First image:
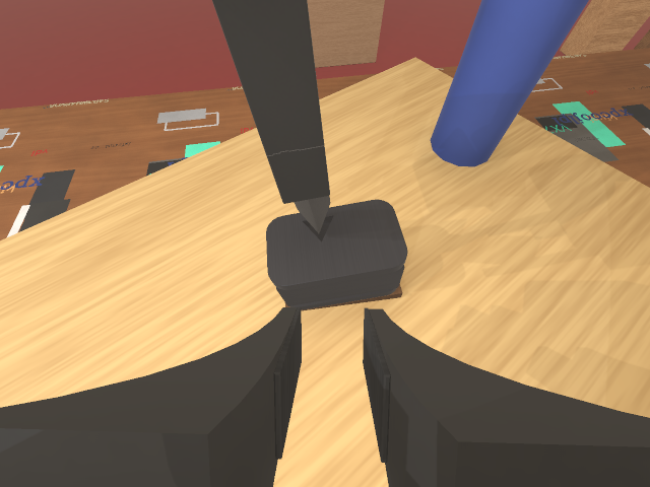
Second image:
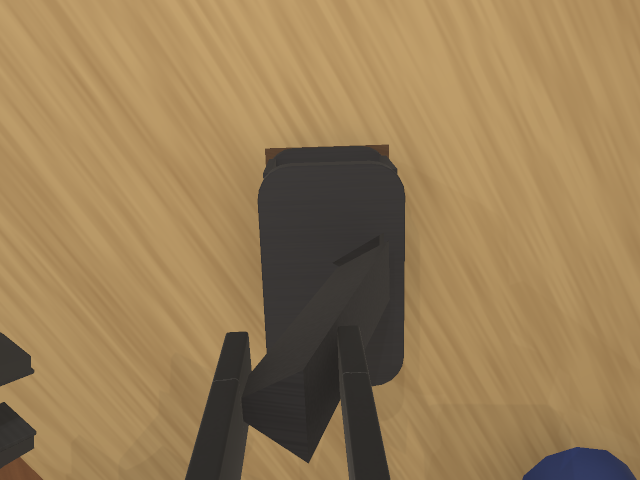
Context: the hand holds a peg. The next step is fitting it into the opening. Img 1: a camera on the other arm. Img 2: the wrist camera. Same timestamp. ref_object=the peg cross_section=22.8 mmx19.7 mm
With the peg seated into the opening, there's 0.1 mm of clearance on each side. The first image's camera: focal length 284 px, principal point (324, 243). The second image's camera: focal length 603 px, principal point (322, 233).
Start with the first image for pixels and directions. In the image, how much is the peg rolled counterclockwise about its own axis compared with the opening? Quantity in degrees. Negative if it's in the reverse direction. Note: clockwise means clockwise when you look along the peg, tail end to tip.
1
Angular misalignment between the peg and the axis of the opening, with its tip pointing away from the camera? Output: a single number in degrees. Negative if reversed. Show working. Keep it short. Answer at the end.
If it were straight, the peg would be seen about 37° from end-on
It's seen about 19° from end-on
Its tail end leans 37 - 19 = 18° towards the camera, so its tip points away from the camera
Answer: 18
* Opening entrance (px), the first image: (319, 225)
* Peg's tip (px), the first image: (315, 215)
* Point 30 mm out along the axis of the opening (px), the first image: (313, 198)
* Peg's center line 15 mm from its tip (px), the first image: (313, 207)
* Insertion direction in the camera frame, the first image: [0.11, 0.50, 0.86]
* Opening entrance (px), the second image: (366, 261)
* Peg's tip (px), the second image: (371, 269)
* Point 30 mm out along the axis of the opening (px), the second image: (374, 289)
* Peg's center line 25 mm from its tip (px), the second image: (355, 293)
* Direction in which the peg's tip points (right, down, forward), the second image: [0.28, -0.26, 0.92]
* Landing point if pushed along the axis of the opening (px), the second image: (368, 259)
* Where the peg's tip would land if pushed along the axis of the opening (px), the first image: (317, 225)
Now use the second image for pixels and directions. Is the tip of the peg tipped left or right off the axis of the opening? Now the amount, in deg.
17° right
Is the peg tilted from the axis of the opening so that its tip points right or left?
Right
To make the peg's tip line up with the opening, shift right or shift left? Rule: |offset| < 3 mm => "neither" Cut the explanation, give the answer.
neither
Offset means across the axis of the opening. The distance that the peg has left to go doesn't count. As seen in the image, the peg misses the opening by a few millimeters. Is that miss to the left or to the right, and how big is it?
To the right, 1.0 mm
